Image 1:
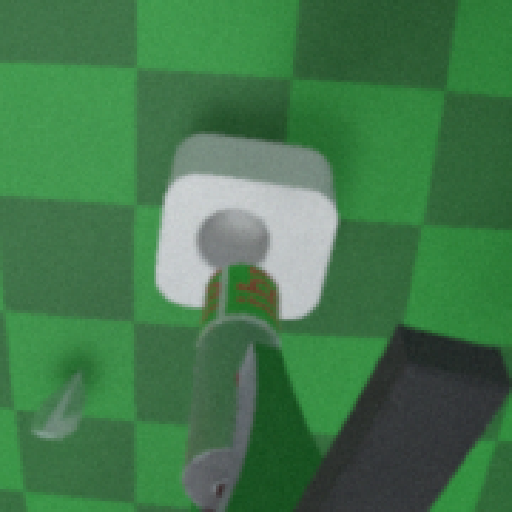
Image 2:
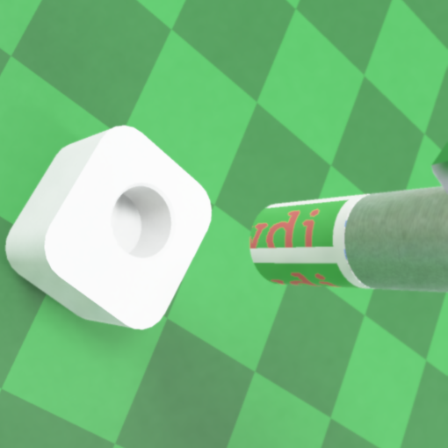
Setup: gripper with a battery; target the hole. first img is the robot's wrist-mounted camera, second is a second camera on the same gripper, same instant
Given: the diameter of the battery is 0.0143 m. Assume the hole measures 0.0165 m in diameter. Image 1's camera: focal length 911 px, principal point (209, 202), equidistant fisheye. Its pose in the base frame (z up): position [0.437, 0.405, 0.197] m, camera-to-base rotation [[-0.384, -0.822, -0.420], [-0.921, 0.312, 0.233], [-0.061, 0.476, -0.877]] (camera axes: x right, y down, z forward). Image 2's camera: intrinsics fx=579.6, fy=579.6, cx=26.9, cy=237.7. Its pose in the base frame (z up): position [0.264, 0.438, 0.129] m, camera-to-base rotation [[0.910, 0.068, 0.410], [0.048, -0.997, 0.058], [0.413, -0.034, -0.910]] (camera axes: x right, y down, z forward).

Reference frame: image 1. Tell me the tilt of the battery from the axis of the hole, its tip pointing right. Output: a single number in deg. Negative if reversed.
0.0

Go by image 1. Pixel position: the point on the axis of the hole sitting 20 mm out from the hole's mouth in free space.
(230, 292)

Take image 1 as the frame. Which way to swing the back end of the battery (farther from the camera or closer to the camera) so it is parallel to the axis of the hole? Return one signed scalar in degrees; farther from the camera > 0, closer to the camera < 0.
0.0

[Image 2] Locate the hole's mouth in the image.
(144, 221)

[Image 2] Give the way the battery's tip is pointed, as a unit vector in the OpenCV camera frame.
[-0.41, 0.03, 0.91]

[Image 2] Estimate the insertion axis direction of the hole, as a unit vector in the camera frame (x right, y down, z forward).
[-0.41, 0.03, 0.91]

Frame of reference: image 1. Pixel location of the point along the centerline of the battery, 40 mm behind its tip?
(233, 438)

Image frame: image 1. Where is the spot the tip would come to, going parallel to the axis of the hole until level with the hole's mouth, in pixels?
(246, 212)

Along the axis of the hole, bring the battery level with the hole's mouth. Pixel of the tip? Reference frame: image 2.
(165, 247)

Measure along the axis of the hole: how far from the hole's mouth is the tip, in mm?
32 mm

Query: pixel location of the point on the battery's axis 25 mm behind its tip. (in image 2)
(422, 239)

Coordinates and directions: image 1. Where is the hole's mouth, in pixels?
(233, 242)

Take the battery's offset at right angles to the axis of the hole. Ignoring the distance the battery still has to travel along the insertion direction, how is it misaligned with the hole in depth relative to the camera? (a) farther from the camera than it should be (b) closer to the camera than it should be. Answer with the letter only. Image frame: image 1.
b

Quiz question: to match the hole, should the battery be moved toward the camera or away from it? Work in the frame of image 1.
Away from it

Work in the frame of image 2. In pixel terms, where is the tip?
(278, 244)

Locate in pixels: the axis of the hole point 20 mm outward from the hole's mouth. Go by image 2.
(205, 215)

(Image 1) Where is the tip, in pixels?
(241, 294)

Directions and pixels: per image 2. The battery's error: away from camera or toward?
Away from the camera.

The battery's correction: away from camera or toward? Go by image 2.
Toward the camera.

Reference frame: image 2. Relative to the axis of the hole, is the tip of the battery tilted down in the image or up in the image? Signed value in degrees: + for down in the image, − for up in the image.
0.0
